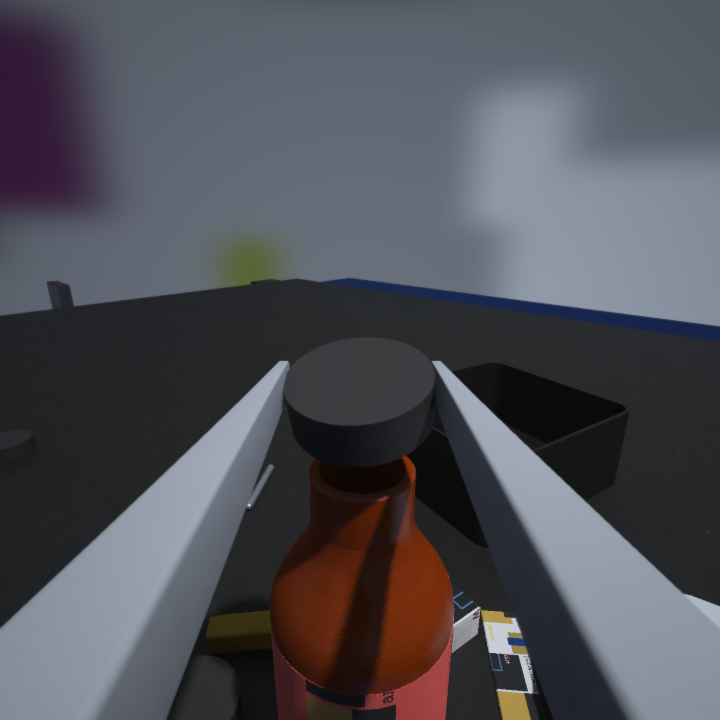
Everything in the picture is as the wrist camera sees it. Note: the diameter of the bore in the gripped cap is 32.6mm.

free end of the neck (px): x=362, y=467
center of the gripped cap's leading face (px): x=362, y=414
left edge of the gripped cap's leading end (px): x=292, y=419
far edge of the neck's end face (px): x=362, y=442
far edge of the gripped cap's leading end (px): x=361, y=374
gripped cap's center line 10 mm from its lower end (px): x=359, y=384
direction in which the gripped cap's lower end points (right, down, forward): [0.09, 0.84, 0.54]
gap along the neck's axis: 19.0 mm
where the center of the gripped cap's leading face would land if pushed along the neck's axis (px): x=362, y=477

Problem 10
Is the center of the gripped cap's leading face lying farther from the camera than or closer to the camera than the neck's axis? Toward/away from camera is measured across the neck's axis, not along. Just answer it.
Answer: closer

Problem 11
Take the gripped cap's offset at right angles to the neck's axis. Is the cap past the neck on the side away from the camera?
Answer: No

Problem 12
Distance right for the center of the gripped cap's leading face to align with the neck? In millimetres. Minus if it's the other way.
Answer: -0.1

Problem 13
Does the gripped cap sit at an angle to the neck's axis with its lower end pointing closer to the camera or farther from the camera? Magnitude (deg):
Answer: 14° farther

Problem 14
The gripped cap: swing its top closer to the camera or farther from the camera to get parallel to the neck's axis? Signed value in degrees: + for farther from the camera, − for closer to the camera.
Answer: +14

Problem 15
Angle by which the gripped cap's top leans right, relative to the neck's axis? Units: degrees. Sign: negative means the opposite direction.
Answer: -5

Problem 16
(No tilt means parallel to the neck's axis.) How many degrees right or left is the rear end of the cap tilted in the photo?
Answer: 5° left.
